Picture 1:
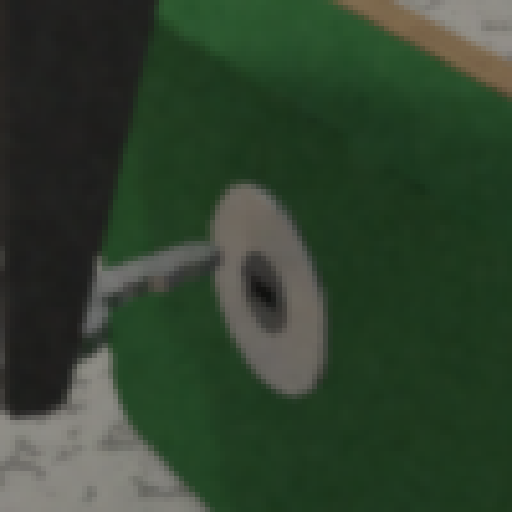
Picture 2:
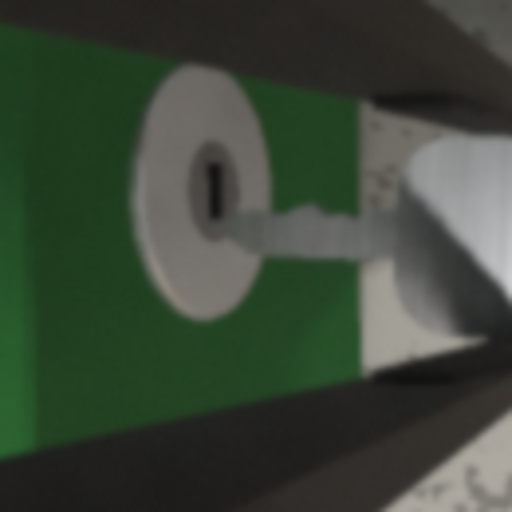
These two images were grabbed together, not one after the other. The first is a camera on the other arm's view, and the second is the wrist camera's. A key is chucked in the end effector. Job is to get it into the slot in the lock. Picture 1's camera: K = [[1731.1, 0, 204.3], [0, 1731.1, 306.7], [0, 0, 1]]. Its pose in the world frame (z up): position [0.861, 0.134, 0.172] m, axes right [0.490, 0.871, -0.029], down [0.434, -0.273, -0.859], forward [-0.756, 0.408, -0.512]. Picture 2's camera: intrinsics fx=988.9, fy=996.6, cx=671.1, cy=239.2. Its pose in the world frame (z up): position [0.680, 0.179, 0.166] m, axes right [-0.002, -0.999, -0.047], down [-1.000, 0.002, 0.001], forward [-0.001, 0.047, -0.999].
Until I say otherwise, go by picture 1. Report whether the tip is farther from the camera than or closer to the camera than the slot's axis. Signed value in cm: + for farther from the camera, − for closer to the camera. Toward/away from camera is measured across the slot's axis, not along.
0.05

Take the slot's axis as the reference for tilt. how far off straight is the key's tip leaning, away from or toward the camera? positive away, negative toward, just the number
-4°

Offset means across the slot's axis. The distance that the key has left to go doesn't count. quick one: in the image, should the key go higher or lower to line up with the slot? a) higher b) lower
b

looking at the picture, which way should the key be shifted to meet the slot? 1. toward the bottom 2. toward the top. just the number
1

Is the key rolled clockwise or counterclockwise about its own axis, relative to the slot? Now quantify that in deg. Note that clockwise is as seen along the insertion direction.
Can't tell exactly from this view: probably between 10° clockwise and 17° counterclockwise. I'd look again from closer, or from another side.
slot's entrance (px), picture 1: [264, 292]
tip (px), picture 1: [220, 254]
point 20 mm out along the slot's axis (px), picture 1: [134, 333]
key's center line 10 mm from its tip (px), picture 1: [153, 275]
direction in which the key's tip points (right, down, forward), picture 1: [0.89, -0.30, 0.34]
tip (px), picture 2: [228, 226]
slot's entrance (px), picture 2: [214, 191]
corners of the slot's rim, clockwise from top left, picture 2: [207, 161], [221, 163], [221, 220], [207, 220]
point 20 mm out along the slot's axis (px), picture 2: [381, 190]
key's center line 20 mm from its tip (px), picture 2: [406, 234]
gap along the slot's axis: 0.44 cm
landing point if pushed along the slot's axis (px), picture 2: [190, 226]
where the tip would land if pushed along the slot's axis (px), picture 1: [247, 245]
